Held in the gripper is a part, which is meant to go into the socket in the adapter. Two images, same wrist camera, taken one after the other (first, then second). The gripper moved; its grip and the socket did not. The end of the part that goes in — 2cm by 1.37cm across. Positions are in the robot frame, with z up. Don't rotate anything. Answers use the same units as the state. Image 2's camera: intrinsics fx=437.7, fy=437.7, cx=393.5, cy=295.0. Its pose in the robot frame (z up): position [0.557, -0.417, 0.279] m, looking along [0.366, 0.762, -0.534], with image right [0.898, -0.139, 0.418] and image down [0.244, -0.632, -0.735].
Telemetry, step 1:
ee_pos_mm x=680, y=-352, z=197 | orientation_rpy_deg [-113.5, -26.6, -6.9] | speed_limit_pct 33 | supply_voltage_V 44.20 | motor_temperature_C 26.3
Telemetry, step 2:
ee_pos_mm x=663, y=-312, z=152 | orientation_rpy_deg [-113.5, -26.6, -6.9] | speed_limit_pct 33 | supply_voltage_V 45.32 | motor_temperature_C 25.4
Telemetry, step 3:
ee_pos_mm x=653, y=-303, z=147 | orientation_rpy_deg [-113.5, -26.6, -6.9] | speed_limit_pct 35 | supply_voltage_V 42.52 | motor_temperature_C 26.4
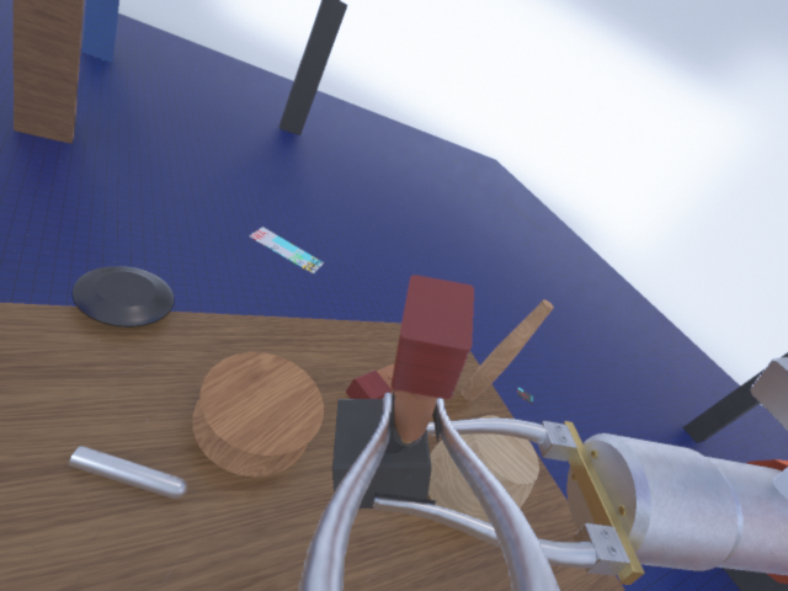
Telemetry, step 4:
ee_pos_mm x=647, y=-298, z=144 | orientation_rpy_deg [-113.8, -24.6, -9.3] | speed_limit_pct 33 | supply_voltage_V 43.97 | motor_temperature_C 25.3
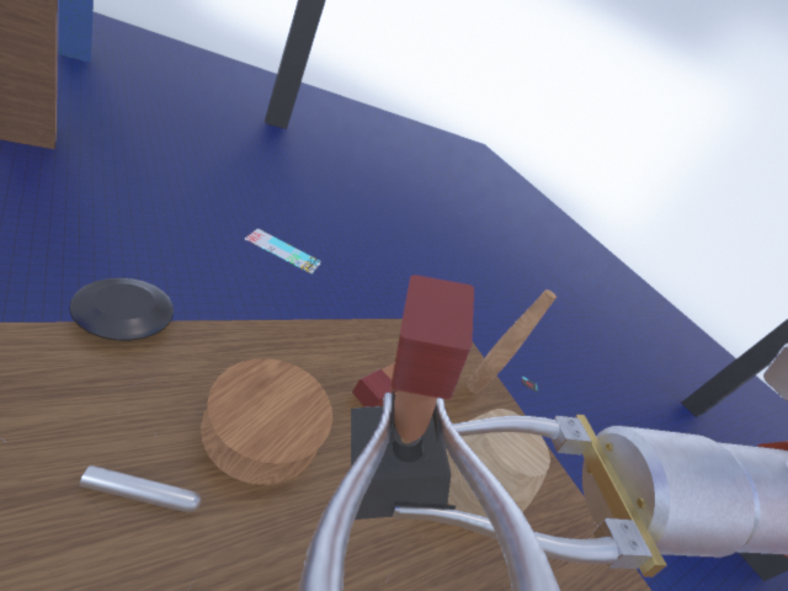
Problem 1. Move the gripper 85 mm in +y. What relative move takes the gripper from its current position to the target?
x=0, y=85, z=0
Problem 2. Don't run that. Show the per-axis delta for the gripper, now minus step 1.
x=-33, y=54, z=-53
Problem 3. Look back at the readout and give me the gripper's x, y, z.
x=647, y=-298, z=144
